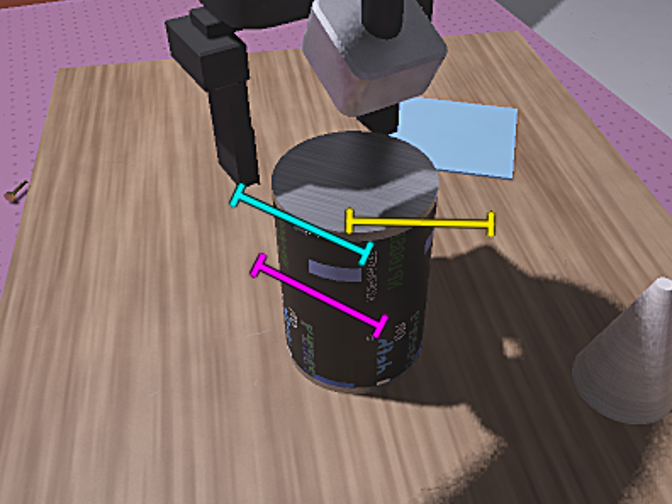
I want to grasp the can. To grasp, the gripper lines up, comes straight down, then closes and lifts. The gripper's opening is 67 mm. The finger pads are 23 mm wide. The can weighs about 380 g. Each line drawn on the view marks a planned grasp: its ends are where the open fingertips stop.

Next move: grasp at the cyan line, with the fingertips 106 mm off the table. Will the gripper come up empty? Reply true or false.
true
